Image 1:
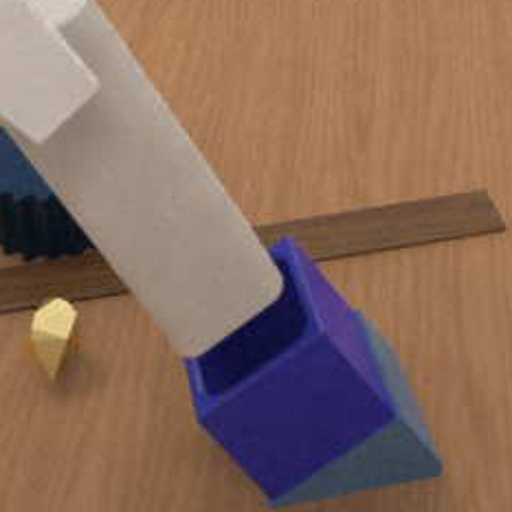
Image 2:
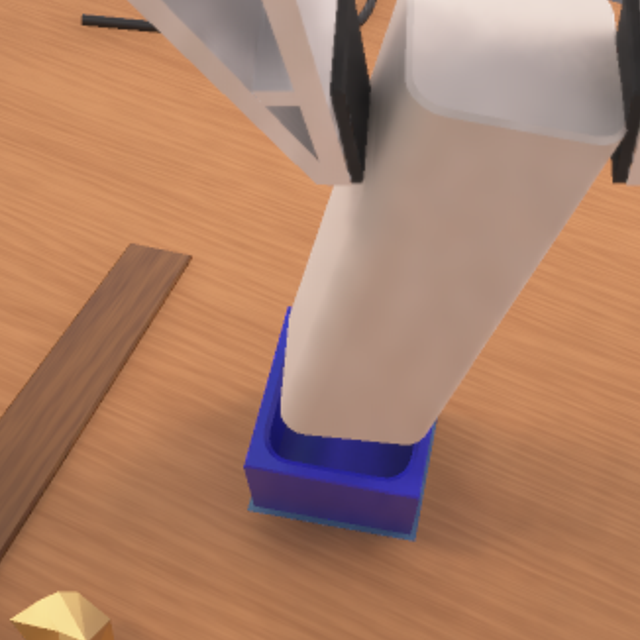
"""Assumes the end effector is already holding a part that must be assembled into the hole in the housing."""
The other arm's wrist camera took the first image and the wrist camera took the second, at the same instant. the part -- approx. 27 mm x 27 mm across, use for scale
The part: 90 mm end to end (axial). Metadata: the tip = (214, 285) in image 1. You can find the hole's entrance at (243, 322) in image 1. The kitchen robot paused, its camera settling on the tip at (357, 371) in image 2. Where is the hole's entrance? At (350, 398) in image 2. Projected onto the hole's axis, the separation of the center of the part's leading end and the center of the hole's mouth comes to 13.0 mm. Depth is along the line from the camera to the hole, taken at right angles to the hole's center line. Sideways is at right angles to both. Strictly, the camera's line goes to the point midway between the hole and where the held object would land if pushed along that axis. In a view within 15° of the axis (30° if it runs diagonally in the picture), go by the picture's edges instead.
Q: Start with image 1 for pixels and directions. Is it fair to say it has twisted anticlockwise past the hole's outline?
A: Yes

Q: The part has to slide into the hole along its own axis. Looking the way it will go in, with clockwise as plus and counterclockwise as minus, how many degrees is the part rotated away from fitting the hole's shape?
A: -8.8°

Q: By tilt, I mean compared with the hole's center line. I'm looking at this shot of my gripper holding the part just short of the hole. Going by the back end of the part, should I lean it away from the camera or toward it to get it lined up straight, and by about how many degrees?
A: Away from the camera, 11.7°

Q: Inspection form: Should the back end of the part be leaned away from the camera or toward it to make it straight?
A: The back end should be leaned 11.7° away from the camera.

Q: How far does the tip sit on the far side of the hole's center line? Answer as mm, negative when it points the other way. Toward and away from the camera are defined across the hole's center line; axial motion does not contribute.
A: -1.2

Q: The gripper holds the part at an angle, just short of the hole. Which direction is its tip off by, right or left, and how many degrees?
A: Left, 3.8 degrees
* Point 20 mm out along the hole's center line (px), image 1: (192, 263)
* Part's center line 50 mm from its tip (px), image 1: (108, 141)
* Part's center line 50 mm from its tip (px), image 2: (429, 223)
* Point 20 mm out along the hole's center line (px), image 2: (351, 360)
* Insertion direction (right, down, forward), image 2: [-0.12, 0.52, 0.85]
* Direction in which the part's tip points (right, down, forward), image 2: [-0.31, 0.58, 0.76]
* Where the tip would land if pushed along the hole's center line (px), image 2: (356, 395)
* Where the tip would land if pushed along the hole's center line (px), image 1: (247, 323)

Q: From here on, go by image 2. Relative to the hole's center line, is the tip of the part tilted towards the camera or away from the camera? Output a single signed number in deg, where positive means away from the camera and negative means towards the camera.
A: -5.3

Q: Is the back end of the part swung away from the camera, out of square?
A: Yes
